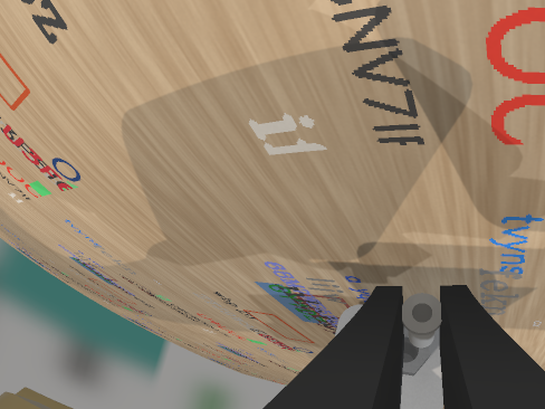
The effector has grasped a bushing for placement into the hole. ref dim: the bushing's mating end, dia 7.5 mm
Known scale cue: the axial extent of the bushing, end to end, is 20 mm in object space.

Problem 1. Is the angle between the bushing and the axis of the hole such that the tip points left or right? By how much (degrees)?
4° right
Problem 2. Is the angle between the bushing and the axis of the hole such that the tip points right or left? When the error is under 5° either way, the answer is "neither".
neither
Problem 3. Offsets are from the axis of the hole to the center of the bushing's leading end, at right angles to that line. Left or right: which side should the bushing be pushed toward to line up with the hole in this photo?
left
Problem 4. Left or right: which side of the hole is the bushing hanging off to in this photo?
right
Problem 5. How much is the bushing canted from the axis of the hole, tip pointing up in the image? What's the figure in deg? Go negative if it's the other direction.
0
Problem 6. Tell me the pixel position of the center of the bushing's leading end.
[421, 335]
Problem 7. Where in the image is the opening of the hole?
[405, 349]
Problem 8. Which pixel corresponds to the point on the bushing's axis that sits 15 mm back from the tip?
[421, 319]
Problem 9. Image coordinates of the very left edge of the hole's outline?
[392, 349]
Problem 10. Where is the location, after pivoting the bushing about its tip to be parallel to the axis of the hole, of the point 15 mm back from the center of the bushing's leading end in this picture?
[425, 320]
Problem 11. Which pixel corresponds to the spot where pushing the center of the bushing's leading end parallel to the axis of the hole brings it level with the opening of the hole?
[417, 350]
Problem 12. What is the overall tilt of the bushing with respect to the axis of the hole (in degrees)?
4
